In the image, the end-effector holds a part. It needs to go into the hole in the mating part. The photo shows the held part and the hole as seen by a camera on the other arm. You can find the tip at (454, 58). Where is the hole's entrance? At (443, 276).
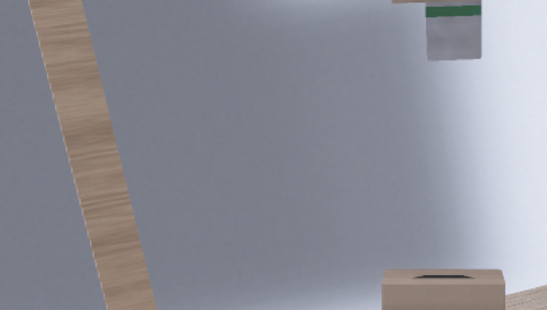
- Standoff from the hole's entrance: 26.9 mm
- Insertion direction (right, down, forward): [0.00, 0.96, 0.27]
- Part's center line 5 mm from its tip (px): (453, 17)

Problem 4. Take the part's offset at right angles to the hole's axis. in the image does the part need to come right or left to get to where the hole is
left
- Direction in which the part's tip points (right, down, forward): [0.02, 0.80, 0.61]
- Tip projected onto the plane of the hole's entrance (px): (453, 276)

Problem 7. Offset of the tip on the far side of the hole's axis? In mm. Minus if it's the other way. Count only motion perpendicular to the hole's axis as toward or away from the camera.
0.1

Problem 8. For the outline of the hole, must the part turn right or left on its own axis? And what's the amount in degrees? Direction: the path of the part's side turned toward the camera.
2 degrees left
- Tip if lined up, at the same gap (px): (443, 58)

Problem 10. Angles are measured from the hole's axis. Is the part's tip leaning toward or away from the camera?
It's leaning away from the camera.
